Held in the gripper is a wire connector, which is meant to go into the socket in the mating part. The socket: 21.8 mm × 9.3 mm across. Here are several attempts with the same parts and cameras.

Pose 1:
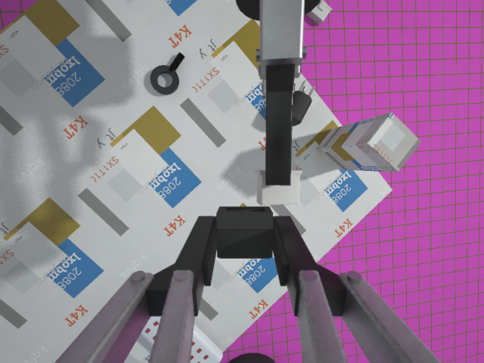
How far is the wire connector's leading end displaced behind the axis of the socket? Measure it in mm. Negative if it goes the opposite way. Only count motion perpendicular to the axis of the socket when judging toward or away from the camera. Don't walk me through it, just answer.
+3

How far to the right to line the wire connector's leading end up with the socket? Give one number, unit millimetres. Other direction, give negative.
-17

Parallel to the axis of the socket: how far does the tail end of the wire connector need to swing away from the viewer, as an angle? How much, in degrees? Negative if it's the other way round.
0

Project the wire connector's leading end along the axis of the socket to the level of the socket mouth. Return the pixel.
(277, 209)

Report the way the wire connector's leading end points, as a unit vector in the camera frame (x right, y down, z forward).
[0.00, 0.99, 0.11]

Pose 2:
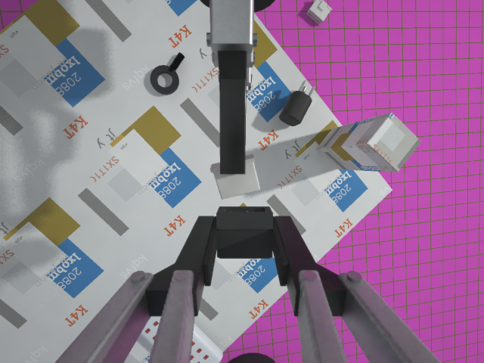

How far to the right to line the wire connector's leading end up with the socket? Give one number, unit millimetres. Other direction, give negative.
+2

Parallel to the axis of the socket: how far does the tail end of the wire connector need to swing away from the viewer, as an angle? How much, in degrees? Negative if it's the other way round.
+14

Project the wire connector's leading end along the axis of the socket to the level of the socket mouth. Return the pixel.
(240, 208)

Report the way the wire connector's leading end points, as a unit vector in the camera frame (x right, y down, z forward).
[0.25, 0.91, 0.33]

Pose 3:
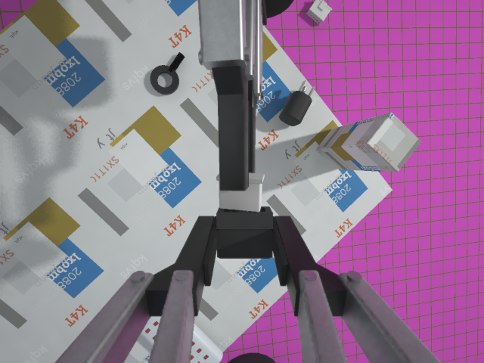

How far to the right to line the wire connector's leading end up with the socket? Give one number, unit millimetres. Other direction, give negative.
+2

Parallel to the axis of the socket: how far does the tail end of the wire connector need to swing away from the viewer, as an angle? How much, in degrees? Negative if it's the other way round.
+14

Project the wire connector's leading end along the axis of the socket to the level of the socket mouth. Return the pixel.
(240, 209)

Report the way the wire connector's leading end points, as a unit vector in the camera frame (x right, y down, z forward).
[0.00, 0.94, 0.35]

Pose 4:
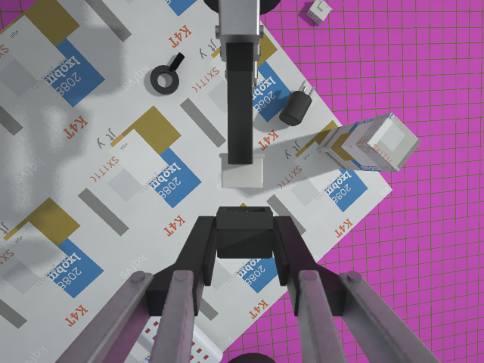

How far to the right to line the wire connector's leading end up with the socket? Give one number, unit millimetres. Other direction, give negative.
+1

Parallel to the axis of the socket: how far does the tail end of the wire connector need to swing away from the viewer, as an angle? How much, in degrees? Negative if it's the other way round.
+3

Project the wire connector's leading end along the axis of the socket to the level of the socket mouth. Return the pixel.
(242, 208)

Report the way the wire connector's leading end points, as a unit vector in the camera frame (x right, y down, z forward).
[0.00, 0.99, 0.16]

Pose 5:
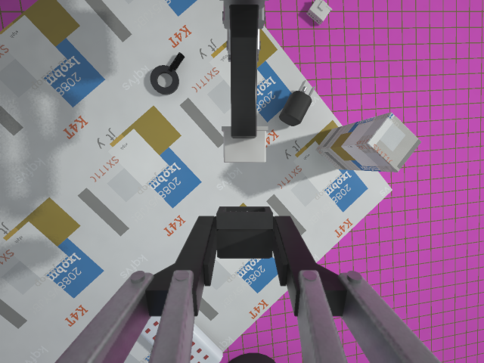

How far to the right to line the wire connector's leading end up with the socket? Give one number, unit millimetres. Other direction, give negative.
0

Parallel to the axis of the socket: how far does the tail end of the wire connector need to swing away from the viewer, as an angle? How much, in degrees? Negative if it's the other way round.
0

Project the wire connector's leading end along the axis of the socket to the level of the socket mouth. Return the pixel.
(244, 209)

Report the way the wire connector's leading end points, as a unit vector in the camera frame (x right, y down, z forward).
[0.00, 0.99, 0.11]

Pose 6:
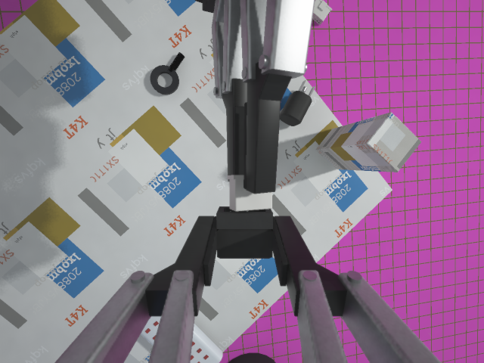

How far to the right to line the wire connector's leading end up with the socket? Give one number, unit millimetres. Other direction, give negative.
-3

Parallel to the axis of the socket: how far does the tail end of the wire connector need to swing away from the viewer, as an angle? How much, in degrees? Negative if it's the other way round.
-5

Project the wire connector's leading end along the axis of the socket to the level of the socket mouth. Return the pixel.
(250, 210)

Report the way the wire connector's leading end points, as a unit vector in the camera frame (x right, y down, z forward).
[0.01, 1.00, 0.03]

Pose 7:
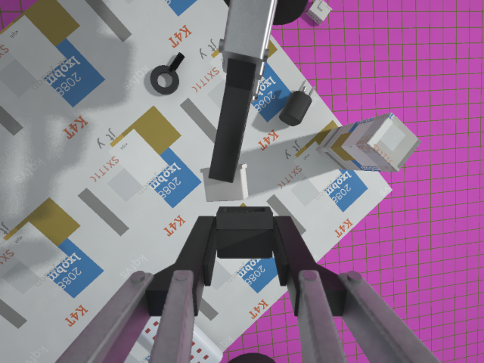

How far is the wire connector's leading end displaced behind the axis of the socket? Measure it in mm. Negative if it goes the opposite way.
+1

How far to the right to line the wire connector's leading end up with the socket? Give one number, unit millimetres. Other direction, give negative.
+9

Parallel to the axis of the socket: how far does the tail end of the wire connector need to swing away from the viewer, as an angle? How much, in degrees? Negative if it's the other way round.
0

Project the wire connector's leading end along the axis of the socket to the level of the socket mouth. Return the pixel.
(227, 209)

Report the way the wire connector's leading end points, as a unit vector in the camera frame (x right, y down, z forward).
[0.11, 0.99, 0.12]

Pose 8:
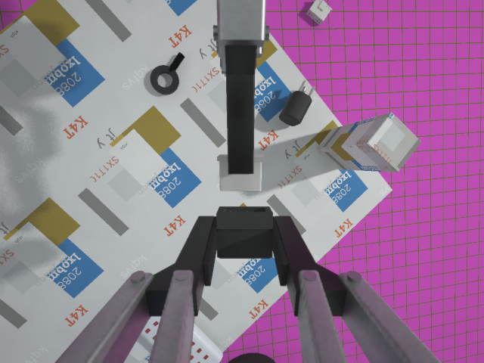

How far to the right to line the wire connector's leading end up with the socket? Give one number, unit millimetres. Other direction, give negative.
+2

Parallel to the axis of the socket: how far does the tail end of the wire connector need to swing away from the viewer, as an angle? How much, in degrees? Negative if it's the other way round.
+9

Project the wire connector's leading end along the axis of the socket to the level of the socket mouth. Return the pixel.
(241, 209)

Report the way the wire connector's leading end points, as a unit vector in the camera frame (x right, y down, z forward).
[0.00, 0.97, 0.26]
